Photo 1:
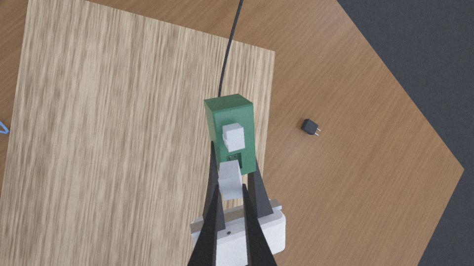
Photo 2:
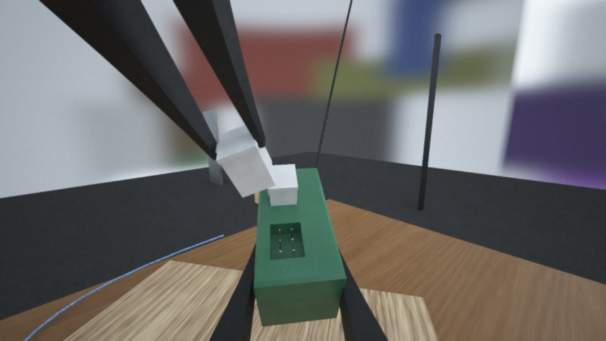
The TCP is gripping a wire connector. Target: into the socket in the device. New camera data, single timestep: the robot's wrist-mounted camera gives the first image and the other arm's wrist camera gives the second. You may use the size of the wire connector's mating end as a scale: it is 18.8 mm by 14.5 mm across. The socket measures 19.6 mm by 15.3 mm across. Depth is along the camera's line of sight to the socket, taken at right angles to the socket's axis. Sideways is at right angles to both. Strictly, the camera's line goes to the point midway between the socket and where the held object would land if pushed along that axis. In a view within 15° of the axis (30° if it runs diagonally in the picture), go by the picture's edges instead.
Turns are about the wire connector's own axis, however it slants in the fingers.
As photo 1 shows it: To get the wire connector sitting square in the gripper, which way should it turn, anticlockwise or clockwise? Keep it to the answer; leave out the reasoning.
Clockwise
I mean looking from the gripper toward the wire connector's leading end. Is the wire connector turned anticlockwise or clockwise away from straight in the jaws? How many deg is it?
10° anticlockwise
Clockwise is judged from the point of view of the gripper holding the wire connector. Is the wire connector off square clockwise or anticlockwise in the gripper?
Anticlockwise
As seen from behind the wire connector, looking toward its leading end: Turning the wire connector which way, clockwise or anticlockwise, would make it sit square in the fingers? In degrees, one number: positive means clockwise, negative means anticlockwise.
10
